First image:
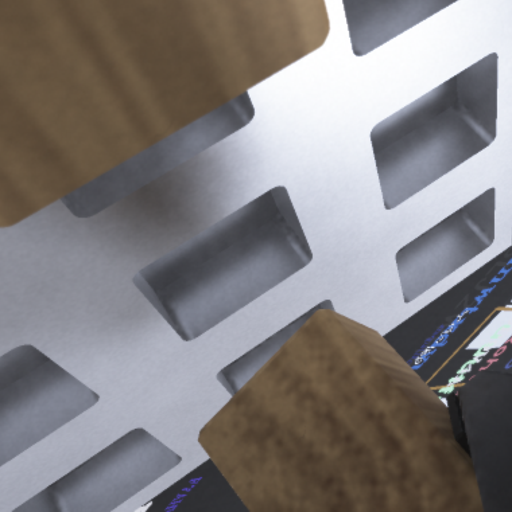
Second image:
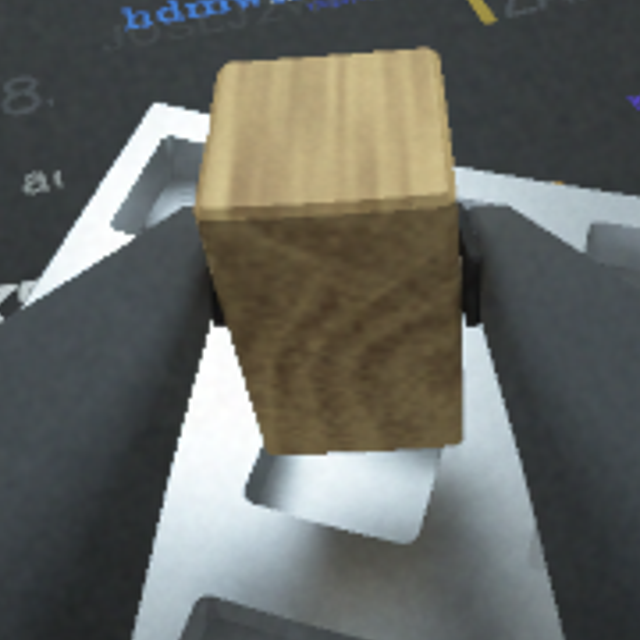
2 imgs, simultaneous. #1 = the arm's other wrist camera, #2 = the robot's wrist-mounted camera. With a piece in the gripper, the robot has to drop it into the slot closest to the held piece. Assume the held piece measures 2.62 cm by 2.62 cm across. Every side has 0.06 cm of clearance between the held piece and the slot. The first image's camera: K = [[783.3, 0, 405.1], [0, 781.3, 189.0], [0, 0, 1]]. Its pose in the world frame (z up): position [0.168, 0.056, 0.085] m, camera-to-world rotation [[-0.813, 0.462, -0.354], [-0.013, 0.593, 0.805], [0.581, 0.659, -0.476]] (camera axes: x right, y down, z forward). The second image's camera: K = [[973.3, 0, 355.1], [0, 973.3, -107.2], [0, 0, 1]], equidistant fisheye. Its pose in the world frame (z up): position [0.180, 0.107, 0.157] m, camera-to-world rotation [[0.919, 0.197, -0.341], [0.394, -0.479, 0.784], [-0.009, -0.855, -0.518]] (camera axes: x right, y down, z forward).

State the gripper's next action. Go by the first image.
Tilt the piece's tail end 5.8 deg to the left and 3.2 deg toward the viewer, pivoting on its tip. Roll it 16.9 deg clockwise, as seen from its tail end. Move the piece 1.7 mm to the right and 1.4 mm toward the viewer. Then slide it straight in.
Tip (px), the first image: [292, 377]
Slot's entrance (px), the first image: [232, 267]
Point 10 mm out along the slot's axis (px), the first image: [261, 311]
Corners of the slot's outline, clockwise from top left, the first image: [128, 277], [283, 181], [314, 260], [186, 344]
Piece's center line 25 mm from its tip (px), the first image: [398, 503]
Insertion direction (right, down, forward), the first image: [-0.58, -0.66, 0.48]
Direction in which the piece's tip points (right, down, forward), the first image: [-0.67, -0.63, 0.40]
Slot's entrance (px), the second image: [351, 450]
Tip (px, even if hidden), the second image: [363, 377]
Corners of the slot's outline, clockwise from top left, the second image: [295, 361], [456, 398], [414, 546], [238, 499]
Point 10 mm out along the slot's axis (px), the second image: [350, 421]
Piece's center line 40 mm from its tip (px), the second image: [332, 174]
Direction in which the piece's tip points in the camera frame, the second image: [0.09, 0.89, 0.45]
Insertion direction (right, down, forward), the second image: [0.01, 0.86, 0.52]
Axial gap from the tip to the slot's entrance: 22.1 mm
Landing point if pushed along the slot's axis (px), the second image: [363, 445]
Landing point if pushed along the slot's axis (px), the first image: [226, 276]

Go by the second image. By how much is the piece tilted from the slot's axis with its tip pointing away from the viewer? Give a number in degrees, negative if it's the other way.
-4.7

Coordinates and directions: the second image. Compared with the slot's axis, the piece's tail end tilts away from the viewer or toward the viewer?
Away
